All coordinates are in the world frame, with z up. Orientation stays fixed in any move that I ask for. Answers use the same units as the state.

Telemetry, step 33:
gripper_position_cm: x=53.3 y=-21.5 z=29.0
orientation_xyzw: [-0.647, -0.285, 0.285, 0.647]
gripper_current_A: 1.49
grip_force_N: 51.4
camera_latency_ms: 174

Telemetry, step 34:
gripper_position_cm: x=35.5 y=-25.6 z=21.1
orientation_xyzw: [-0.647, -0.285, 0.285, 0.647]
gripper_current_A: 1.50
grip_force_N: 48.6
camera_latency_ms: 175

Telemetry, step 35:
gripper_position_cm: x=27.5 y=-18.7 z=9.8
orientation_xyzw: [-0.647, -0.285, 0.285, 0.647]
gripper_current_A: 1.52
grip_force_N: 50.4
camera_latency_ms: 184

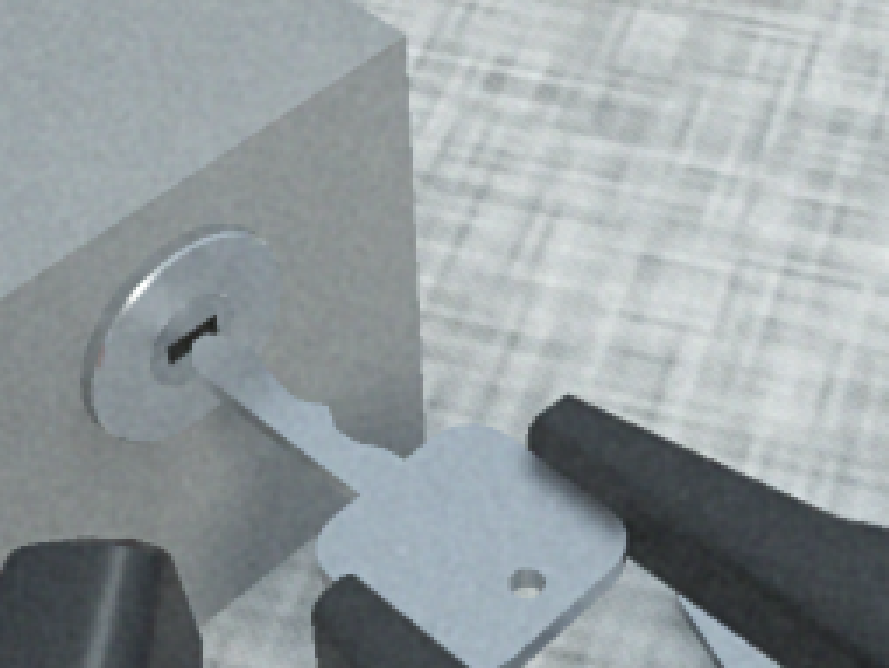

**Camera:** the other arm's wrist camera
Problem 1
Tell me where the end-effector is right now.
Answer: x=27.5 y=-18.7 z=9.8

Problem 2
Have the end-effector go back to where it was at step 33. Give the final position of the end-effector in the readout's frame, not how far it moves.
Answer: x=53.3 y=-21.5 z=29.0
